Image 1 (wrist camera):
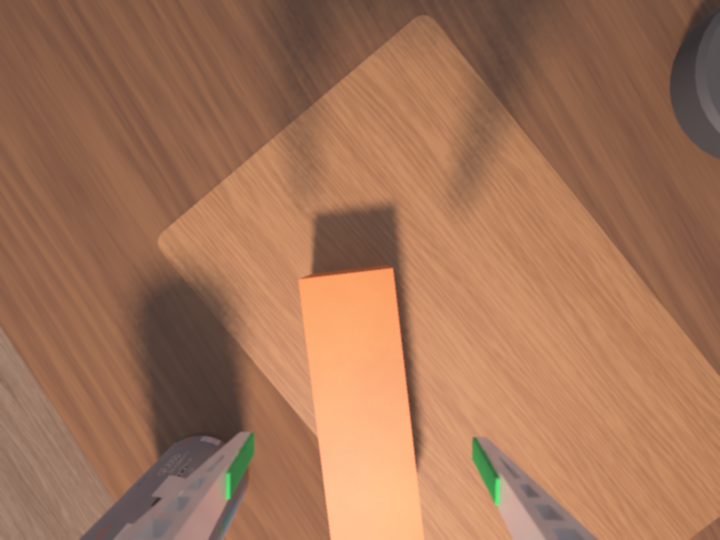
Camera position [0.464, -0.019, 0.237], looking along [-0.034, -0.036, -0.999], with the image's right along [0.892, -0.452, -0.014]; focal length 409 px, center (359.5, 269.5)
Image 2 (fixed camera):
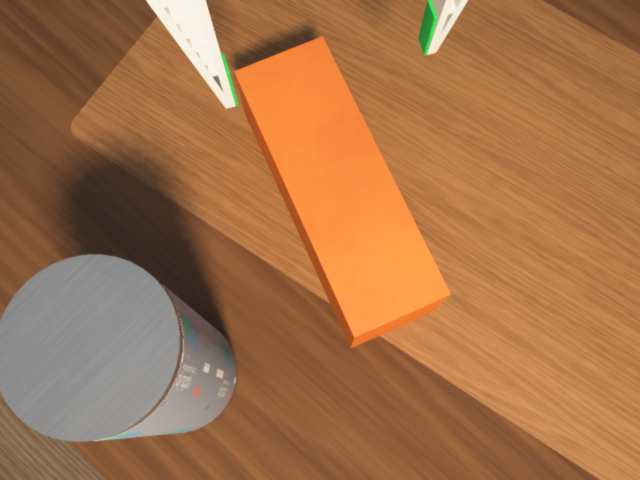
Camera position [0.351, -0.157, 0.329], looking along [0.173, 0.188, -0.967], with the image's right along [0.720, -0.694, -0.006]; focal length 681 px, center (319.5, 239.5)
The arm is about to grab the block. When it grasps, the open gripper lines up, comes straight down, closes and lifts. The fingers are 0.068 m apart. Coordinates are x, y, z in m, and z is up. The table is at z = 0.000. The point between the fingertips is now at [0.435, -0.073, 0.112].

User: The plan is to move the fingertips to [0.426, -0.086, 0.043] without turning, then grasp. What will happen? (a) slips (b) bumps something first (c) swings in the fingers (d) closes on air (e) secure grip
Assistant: e
